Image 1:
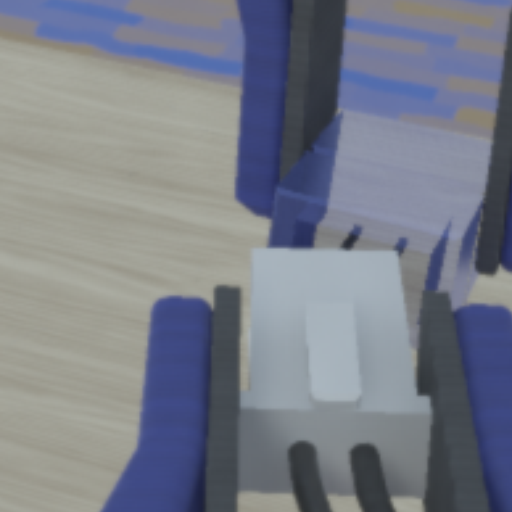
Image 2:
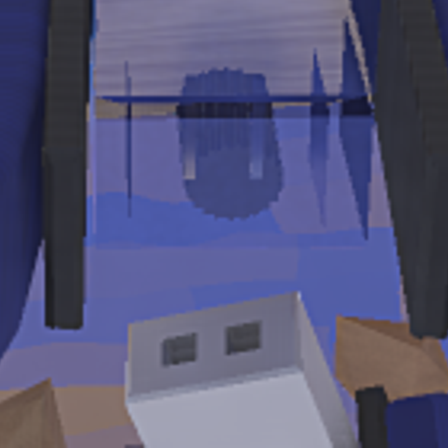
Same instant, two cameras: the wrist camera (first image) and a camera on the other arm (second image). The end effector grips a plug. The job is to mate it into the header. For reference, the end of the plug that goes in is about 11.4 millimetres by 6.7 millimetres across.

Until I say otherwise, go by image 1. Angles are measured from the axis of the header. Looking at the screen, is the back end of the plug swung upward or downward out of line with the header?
downward
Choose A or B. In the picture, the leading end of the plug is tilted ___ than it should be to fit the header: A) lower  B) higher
B
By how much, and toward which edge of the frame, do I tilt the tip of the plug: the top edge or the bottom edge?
7° toward the bottom edge
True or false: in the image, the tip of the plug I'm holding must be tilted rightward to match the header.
True
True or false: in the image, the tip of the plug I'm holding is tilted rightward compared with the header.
False
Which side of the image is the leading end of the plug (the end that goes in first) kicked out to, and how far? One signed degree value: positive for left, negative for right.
18°
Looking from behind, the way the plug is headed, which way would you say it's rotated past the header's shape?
Counterclockwise.
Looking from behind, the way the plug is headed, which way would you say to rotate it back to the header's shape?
Clockwise.
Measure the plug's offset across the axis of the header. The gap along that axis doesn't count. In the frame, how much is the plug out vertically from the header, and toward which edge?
3.1 mm, toward the top edge
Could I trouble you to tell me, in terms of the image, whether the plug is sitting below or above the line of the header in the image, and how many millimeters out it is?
Above, 3.1 mm
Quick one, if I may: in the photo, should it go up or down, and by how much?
Down, 3.1 mm
